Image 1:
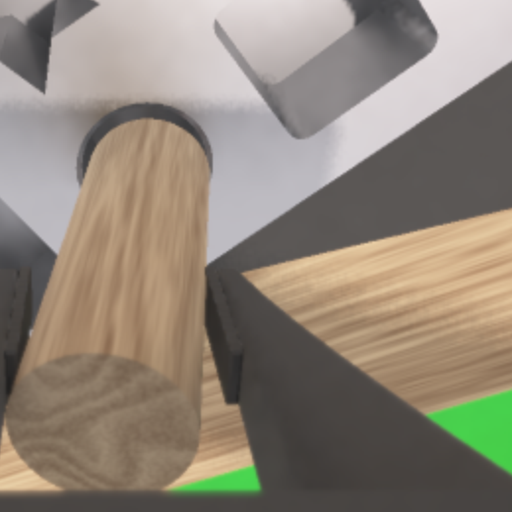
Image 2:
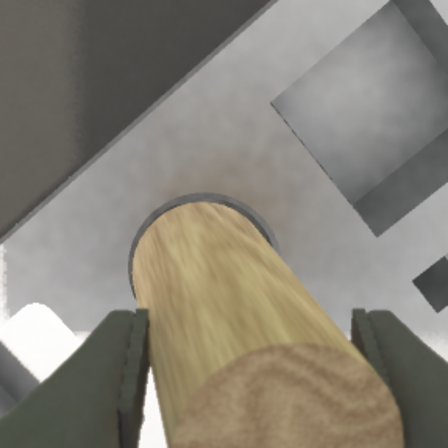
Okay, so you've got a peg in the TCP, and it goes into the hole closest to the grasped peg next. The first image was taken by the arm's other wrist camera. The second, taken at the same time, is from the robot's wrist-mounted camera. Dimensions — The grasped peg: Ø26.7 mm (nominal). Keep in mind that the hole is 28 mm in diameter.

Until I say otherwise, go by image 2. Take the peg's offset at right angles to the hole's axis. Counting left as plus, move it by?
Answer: -0.8 mm
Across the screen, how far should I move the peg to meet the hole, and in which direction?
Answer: 0.8 mm to the right
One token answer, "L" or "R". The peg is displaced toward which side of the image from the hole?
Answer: L
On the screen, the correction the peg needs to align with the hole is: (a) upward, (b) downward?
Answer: (b) downward
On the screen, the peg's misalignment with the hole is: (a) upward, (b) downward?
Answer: (a) upward
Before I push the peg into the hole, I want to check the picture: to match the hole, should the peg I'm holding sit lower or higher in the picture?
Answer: lower
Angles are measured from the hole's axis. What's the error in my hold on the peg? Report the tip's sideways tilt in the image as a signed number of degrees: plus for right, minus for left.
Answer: -8°
